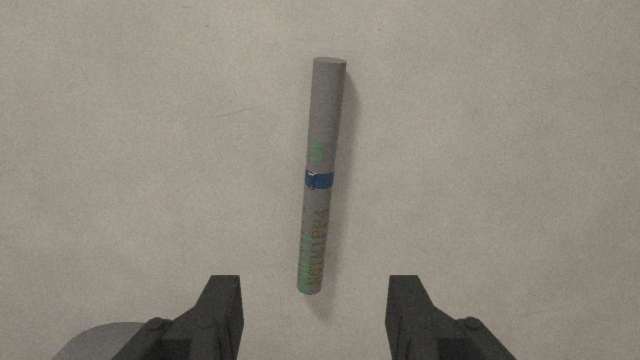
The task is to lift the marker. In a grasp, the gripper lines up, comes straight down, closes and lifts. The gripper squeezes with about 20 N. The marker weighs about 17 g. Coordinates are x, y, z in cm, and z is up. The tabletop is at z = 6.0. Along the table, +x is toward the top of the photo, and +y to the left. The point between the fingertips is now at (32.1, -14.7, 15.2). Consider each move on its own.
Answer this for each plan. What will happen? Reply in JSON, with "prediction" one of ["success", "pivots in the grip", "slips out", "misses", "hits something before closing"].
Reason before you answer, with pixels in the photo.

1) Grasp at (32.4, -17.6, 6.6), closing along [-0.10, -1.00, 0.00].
Open fingertips: (318, 185) and (414, 194)
Their height above the table: 0.6 cm
Way in: a finger hits the marker at (320, 174).
Answer: {"prediction": "hits something before closing"}

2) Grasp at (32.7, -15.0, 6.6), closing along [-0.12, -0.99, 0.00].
Open fingertips: (272, 180) and (368, 189)
Their height above the table: 0.6 cm
Way in: clear.
The fingers overlap it by 1.0 cm from their tips.
Width at the pads: 1.5 cm
Once gripped, the pads press on it head-on.
Weight: about 17 g
Center of mass: (318, 187), 0.0 cm horizontally from the middle of where it's gripped
The pads can hold that.
Answer: {"prediction": "success"}

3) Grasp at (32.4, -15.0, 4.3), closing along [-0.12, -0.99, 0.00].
Open fingertips: (276, 167) and (364, 176)
Their height above the table: -1.7 cm
Way in: a finger hits the table at (372, 170).
Answer: {"prediction": "hits something before closing"}
